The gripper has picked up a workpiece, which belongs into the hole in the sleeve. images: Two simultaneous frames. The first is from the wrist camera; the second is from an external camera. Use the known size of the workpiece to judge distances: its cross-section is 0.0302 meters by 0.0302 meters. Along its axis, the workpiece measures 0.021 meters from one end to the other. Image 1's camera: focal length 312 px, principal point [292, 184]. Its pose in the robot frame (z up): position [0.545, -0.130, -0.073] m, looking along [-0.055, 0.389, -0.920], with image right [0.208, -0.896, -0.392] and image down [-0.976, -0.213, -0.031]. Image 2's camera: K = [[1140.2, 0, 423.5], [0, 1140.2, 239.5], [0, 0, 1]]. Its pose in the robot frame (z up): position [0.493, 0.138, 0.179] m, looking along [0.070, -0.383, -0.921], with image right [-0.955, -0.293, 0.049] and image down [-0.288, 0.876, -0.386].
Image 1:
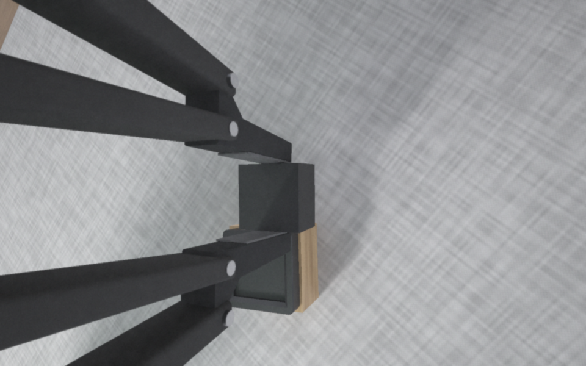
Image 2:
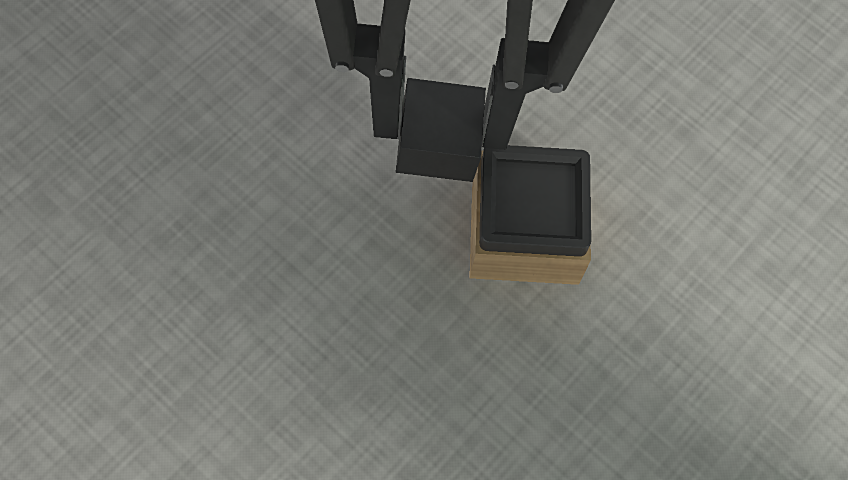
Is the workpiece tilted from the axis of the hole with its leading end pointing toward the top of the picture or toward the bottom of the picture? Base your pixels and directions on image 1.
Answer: up
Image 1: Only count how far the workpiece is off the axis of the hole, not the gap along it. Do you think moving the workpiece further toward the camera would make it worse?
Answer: Yes
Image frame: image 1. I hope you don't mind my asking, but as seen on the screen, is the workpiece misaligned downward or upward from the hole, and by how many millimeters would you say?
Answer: Upward, 33.8 mm
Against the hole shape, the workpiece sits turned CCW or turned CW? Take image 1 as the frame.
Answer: CW
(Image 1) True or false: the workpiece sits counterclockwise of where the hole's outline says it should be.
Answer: False.
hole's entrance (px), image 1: [255, 270]
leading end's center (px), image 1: [286, 194]
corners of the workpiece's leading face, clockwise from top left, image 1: [260, 165], [314, 164], [315, 226], [260, 223]
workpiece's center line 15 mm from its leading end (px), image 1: [273, 196]
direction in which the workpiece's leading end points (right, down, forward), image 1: [0.39, -0.03, 0.92]
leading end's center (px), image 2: [437, 143]
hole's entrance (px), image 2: [536, 194]
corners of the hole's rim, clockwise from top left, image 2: [497, 156], [576, 161], [577, 234], [495, 229]
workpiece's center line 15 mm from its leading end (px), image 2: [441, 124]
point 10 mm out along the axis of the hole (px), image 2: [540, 183]
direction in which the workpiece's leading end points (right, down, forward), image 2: [-0.11, 0.38, 0.92]
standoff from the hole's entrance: 1.0 mm
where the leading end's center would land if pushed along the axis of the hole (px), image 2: [437, 144]
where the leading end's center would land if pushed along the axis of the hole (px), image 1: [287, 194]
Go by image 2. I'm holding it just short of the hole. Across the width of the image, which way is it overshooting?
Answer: To the left.
